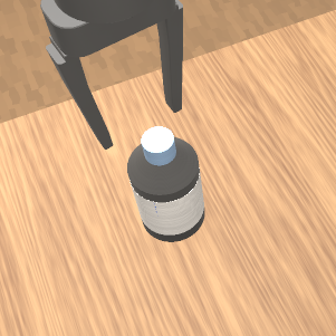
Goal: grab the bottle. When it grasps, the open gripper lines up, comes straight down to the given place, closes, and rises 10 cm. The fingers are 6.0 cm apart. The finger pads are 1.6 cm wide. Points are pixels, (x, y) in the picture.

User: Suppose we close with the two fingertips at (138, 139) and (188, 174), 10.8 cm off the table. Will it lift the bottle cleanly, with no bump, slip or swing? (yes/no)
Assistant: yes
